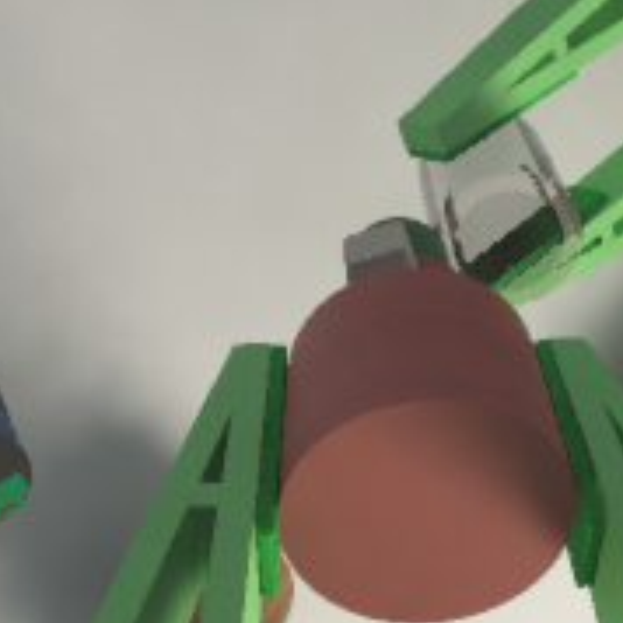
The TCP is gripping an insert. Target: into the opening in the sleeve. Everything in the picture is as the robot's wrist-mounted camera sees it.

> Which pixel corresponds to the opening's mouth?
(508, 242)

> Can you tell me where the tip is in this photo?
(397, 261)

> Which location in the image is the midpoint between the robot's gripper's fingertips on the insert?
(410, 373)

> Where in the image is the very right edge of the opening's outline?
(562, 229)

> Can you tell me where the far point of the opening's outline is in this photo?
(518, 290)

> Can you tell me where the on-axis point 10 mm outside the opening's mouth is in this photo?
(522, 281)

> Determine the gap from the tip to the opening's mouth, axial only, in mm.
3.9 mm

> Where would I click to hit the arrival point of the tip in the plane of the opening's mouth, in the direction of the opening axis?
(395, 246)

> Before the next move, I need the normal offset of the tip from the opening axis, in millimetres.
14.1 mm
